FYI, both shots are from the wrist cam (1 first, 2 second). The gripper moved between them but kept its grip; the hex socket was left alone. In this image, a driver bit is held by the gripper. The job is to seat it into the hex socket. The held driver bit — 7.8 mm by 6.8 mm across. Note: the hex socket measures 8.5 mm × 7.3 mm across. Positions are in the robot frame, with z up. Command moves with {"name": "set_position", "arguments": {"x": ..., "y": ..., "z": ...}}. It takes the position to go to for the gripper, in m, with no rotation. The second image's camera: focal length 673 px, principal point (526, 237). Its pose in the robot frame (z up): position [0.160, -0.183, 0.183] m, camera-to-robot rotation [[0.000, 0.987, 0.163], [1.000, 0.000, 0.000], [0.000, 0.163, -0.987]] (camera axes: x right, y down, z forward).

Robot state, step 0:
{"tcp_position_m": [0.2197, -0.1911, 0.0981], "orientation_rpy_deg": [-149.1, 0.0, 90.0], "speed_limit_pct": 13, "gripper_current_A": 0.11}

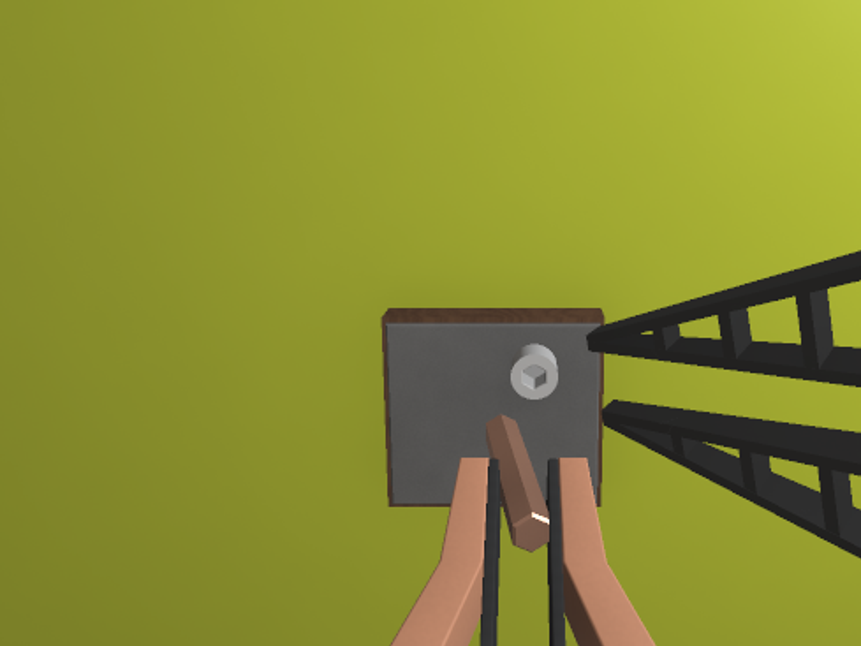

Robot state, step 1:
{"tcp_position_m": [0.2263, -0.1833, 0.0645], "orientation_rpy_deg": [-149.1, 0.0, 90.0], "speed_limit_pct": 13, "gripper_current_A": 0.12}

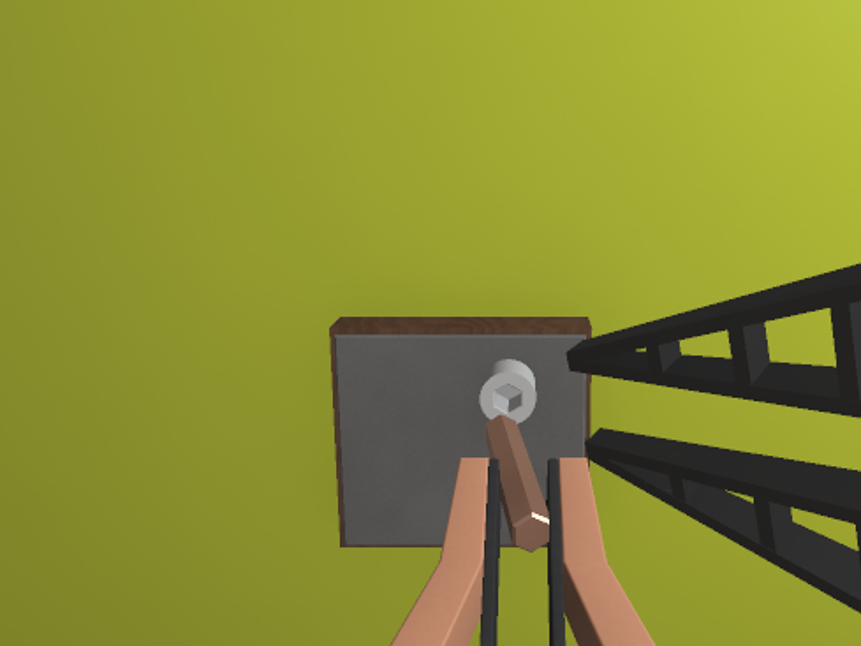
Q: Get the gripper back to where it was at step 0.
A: {"name": "set_position", "arguments": {"x": 0.2197, "y": -0.1911, "z": 0.0981}}
